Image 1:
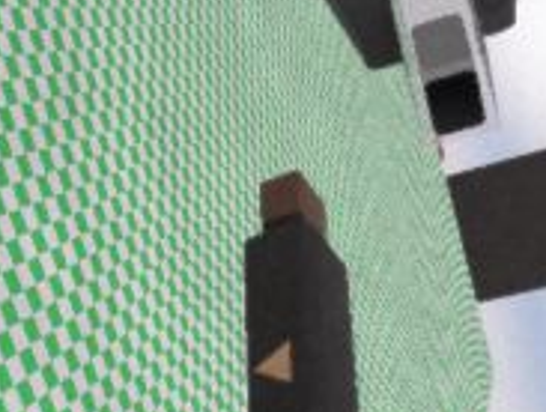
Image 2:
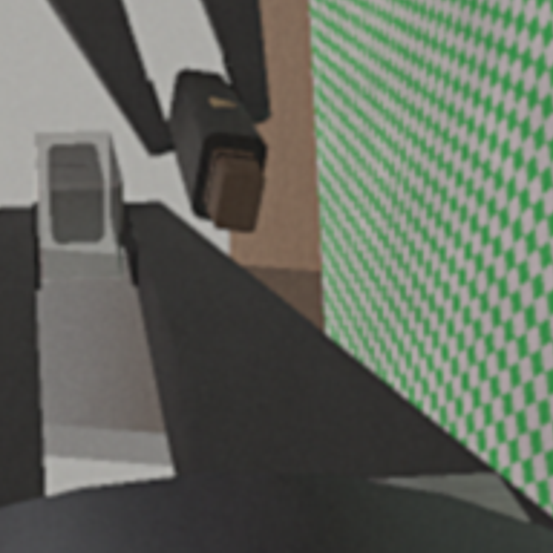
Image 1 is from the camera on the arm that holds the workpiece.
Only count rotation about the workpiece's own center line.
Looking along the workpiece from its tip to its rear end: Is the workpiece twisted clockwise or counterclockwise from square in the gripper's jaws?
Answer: Clockwise

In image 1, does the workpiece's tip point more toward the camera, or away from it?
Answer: Away

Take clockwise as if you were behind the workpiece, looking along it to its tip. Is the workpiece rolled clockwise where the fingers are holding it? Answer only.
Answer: No

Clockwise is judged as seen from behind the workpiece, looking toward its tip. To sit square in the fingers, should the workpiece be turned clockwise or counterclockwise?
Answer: Clockwise

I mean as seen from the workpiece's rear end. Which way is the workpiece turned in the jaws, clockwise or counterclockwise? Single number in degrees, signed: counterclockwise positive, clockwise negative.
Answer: 27
